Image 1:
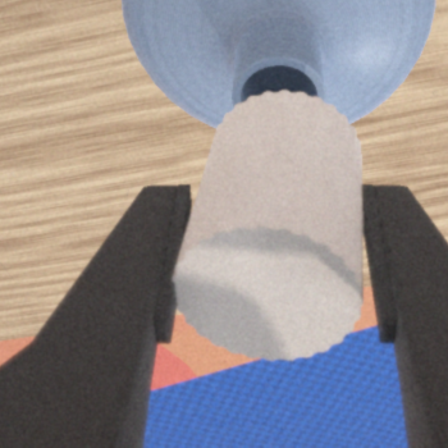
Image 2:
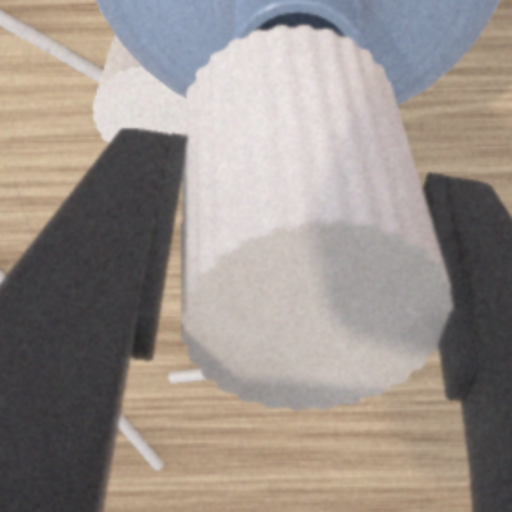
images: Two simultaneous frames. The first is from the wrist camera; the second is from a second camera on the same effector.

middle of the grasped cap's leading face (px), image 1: (286, 154)
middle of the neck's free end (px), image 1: (279, 99)
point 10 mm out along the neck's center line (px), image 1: (279, 132)
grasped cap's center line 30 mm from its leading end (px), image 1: (266, 298)
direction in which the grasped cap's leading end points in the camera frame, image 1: [0.09, -0.57, 0.82]
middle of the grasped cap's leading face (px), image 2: (289, 116)
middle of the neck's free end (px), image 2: (297, 60)
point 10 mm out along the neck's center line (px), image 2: (297, 104)
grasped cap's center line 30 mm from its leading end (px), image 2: (317, 321)
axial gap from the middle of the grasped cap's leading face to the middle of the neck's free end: 14.4 mm
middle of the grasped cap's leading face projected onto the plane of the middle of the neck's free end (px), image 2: (290, 51)
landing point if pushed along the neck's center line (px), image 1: (285, 104)
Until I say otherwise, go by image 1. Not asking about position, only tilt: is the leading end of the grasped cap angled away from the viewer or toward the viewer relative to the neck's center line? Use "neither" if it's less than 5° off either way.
neither
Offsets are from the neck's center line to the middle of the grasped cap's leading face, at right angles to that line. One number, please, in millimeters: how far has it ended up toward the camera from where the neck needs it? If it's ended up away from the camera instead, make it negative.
-1.1 mm
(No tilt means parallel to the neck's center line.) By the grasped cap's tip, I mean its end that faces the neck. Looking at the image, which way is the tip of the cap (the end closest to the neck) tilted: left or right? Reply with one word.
right
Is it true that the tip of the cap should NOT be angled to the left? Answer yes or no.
no
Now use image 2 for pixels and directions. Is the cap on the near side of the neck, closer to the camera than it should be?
Yes
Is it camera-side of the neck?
Yes.
